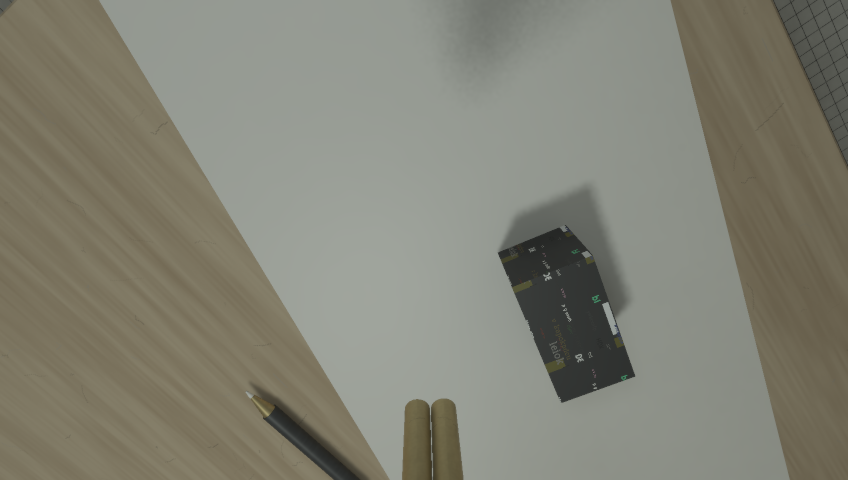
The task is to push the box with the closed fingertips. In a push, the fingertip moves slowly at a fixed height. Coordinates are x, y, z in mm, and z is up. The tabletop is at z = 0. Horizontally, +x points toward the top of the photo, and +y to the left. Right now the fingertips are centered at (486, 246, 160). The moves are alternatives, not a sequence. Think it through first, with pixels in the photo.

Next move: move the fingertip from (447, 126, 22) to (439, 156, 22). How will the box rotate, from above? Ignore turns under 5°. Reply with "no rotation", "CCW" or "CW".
Center of mass: (563, 311)
Path: (639, 312) to (584, 324)
Looking along the push, its line passes 12 mm left of the center of mass.
Pushing on the left turns it clockwise.
Answer: CW

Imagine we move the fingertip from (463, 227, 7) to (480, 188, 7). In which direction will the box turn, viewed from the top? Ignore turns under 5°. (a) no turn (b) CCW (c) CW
Center of mass: (563, 311)
Path: (457, 275) to (527, 247)
Looking along the push, its line passes 37 mm left of the center of mass.
Pushing on the left turns it clockwise.
Answer: c

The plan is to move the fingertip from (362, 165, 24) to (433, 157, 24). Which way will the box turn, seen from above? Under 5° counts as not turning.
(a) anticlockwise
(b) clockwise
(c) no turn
Center of mass: (563, 311)
Path: (556, 438) to (582, 336)
Looking along the push, its line passes 14 mm right of the center of mass.
Pushing on the right turns it counterclockwise.
Answer: a

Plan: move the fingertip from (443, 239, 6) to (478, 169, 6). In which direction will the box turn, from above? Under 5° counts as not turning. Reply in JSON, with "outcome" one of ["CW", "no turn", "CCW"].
Center of mass: (563, 311)
Path: (435, 304) to (560, 249)
Looking along the push, its line passes 27 mm left of the center of mass.
Pushing on the left turns it clockwise.
Answer: {"outcome": "CW"}

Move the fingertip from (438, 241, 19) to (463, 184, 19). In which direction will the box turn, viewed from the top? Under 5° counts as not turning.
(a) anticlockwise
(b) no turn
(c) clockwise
Center of mass: (563, 311)
Path: (433, 324) to (537, 283)
Looking along the push, its line passes 19 mm left of the center of mass.
Pushing on the left turns it clockwise.
Answer: c
